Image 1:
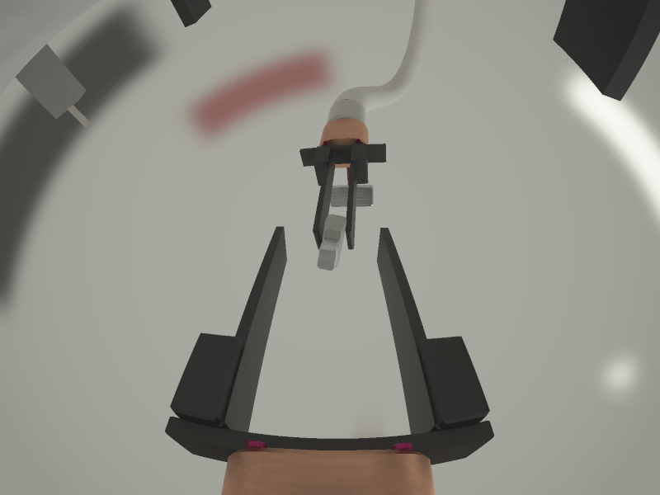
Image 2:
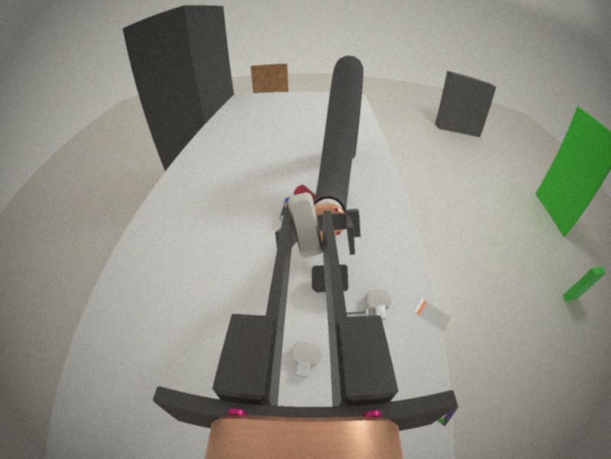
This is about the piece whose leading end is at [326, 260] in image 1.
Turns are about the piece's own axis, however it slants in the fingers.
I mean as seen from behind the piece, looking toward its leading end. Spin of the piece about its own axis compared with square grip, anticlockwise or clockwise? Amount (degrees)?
anticlockwise, 13.4 degrees
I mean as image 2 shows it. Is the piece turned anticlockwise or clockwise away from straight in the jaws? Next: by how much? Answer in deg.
anticlockwise, 13.4 degrees
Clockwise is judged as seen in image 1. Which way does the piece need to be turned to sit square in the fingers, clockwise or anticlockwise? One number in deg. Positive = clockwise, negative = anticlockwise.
-13.4
